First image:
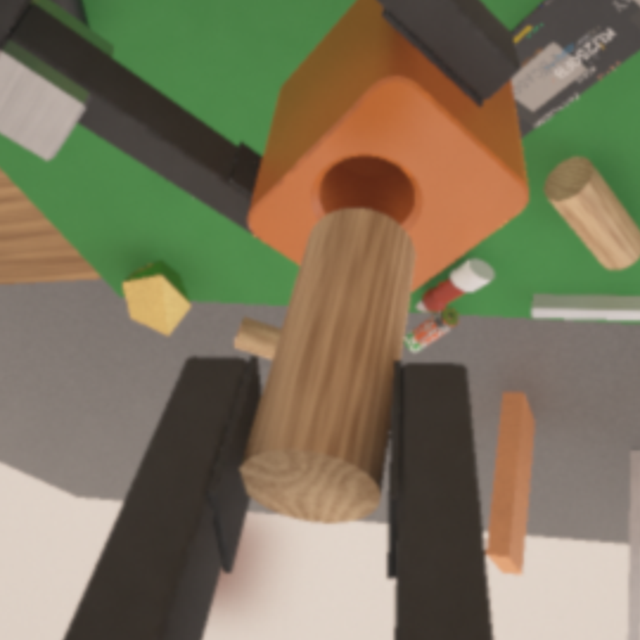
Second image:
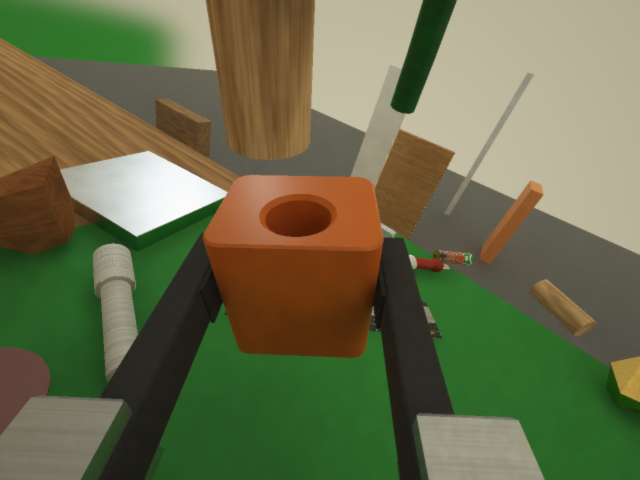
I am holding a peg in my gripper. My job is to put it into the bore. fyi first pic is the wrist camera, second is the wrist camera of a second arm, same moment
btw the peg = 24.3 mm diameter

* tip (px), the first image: (361, 252)
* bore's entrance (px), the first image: (366, 201)
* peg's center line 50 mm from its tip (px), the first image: (320, 438)
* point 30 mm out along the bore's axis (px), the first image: (359, 281)
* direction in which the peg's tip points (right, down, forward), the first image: [0.13, -0.76, 0.63]
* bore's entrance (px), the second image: (298, 213)
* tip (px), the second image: (269, 140)
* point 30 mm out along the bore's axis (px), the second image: (293, 132)
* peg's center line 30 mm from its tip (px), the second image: (262, 16)
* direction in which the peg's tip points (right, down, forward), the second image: [-0.06, 0.73, 0.68]
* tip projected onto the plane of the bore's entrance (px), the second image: (278, 220)
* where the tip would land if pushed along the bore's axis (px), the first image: (368, 174)

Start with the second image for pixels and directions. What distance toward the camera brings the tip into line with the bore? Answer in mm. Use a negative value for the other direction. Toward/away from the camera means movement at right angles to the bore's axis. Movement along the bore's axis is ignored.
-4.1

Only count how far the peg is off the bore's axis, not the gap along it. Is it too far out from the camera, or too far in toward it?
Too far in toward the camera, 4.1 mm.

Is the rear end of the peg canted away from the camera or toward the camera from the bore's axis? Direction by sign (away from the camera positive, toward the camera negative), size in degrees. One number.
-4

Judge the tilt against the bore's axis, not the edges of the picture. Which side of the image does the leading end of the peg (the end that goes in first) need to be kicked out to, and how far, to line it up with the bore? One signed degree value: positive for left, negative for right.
-3°

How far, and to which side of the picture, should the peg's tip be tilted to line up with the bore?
3° to the right

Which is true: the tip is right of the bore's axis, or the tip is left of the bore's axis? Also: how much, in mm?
left, 7.4 mm

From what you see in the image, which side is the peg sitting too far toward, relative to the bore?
The left
